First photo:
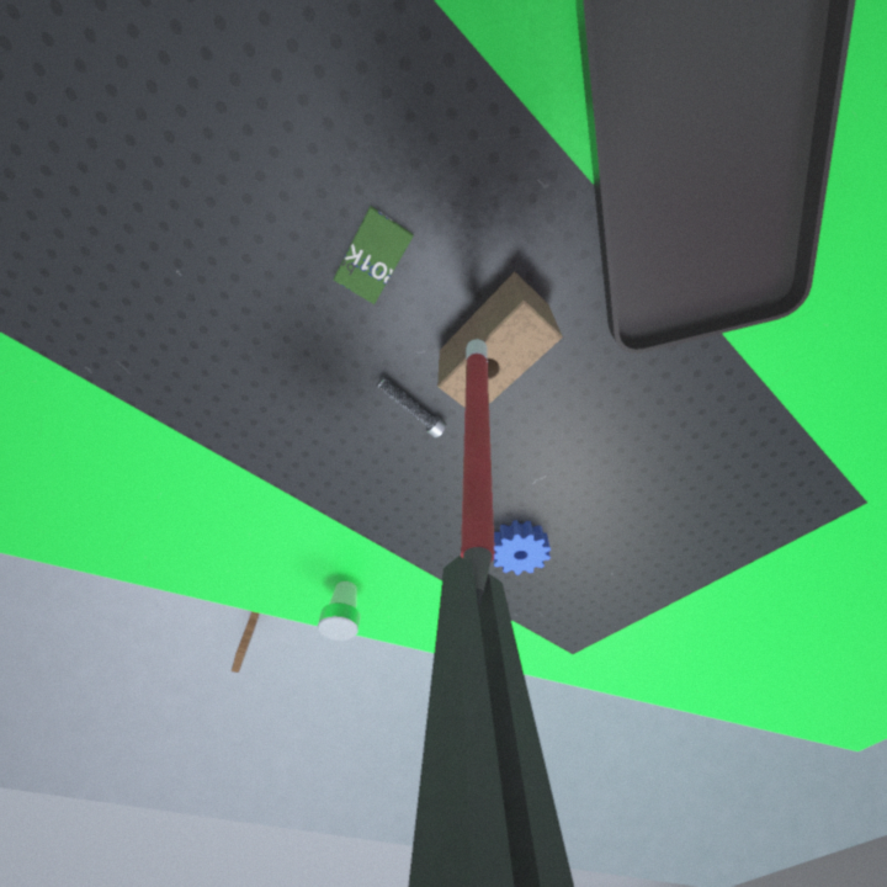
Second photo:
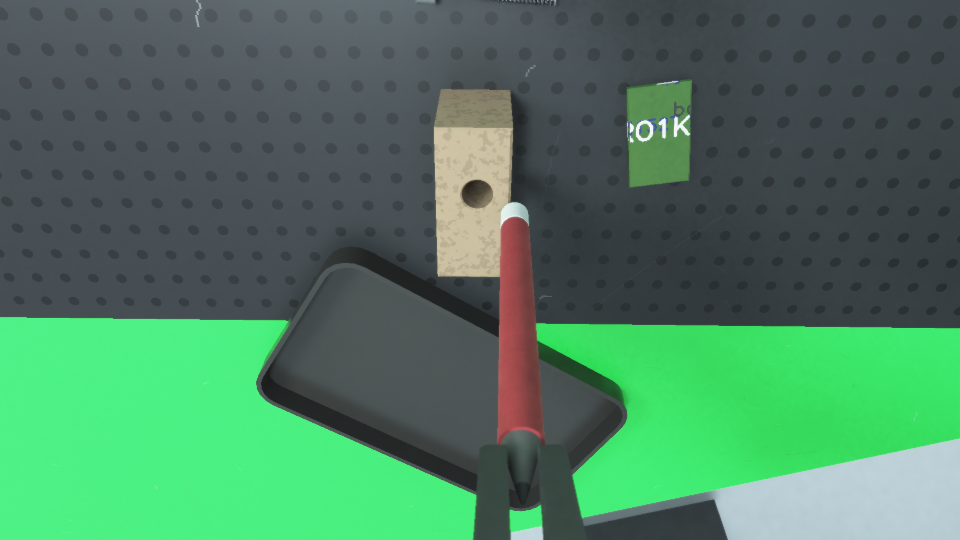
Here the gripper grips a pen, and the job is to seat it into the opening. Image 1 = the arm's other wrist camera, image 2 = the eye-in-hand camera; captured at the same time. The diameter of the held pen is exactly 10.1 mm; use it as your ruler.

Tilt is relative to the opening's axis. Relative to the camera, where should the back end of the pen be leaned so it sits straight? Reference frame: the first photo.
Toward the camera
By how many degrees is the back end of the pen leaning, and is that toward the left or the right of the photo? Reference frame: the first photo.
2°, toward the left.
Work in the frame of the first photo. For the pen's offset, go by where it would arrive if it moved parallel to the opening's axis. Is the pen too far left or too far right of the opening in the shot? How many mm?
Left, 4.6 mm
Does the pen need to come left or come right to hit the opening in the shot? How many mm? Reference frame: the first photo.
Right, 4.6 mm
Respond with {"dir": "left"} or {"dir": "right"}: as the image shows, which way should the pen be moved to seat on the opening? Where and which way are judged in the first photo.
{"dir": "right"}
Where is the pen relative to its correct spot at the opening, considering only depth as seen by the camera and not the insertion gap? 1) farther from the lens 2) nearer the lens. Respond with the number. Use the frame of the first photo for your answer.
2
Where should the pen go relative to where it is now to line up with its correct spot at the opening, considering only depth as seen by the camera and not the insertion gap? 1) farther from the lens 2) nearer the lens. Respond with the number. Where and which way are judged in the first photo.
1
